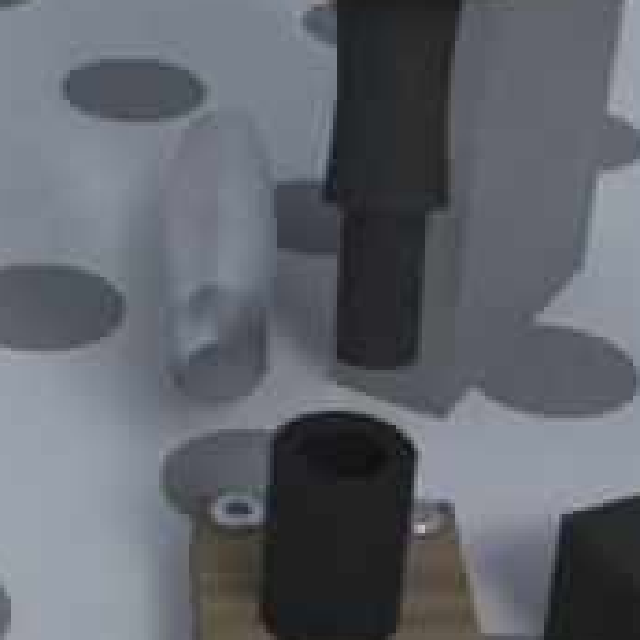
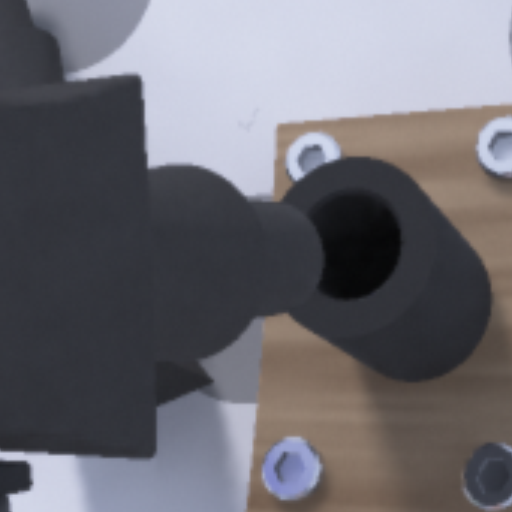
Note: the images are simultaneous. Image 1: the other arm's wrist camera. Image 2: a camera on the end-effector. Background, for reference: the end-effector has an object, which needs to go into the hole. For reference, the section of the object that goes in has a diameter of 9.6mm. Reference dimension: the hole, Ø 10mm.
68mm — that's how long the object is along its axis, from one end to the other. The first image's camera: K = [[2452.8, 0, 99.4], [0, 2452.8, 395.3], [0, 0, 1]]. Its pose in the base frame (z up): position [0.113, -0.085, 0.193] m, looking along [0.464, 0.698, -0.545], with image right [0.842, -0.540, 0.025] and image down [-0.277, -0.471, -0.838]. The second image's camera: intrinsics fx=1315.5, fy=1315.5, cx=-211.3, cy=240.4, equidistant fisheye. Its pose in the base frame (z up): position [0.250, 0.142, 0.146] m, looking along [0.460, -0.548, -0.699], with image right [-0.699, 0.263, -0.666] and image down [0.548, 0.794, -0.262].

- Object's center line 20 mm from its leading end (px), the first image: (386, 186)
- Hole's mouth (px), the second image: (348, 245)
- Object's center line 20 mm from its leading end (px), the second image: (168, 263)
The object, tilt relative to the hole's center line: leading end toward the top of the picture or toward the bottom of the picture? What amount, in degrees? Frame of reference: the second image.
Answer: 15° up
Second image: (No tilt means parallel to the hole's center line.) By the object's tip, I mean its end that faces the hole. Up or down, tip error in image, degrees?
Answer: Up 15°
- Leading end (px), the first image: (375, 358)
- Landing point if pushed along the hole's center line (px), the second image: (314, 286)
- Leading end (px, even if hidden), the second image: (273, 258)
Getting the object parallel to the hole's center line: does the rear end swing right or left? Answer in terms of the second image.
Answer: Right
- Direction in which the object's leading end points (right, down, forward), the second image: [0.69, -0.01, 0.73]
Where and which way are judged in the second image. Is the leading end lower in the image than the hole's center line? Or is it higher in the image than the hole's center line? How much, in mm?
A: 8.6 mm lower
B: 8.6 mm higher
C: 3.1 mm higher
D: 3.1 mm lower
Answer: D
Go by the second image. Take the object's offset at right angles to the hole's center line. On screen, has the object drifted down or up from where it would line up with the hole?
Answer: Down
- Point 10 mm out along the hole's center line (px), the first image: (350, 378)
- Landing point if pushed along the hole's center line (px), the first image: (368, 433)
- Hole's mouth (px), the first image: (343, 451)
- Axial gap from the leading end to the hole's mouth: 10.3 mm
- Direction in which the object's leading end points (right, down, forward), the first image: [-0.03, 0.95, 0.30]
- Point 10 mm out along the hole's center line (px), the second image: (311, 214)
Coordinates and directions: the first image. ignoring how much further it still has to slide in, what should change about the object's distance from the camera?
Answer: make it closer
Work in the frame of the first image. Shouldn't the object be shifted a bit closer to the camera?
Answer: Yes
